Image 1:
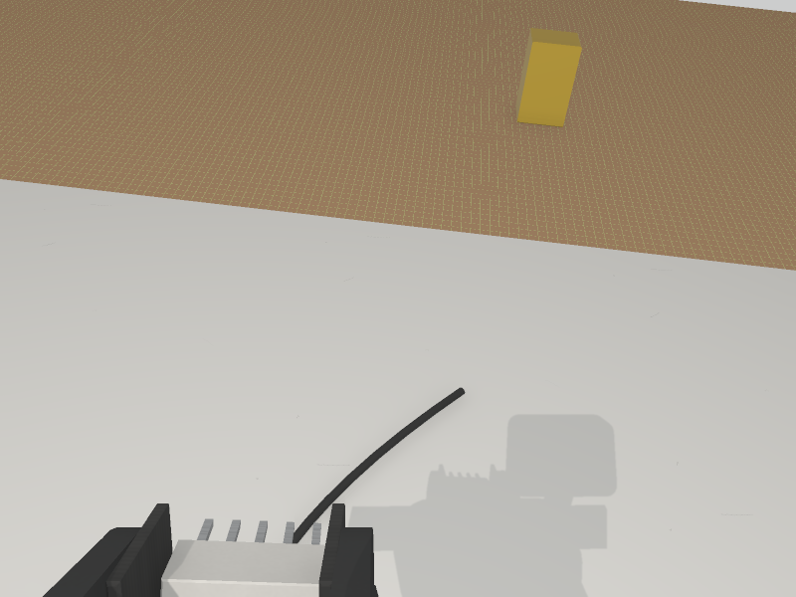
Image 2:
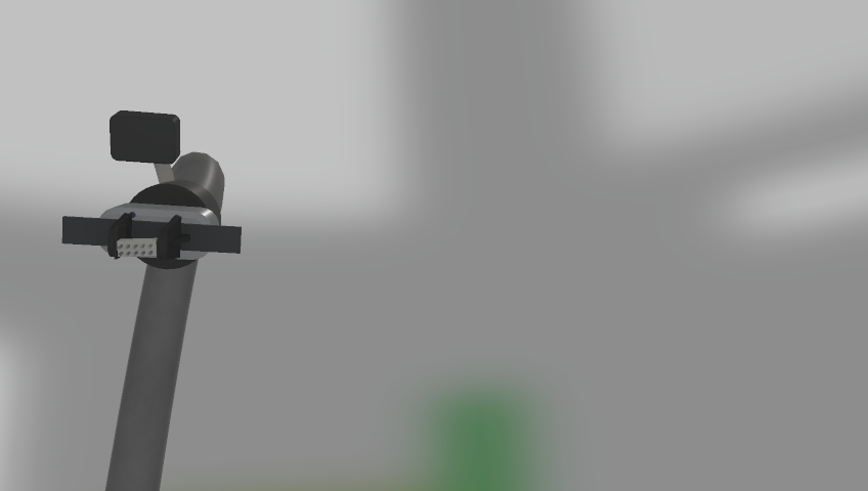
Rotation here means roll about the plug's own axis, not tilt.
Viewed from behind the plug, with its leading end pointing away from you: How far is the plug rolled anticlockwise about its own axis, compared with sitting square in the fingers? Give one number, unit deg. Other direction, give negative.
-4
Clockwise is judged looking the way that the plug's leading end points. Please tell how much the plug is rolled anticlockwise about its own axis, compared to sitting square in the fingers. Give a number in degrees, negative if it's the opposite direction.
-4
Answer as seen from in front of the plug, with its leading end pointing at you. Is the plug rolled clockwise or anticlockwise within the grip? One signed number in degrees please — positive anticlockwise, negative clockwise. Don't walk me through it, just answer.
4
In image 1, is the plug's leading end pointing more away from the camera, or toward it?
Away
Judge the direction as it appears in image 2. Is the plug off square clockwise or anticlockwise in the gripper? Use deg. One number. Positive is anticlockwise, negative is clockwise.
4
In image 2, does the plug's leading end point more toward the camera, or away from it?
Toward
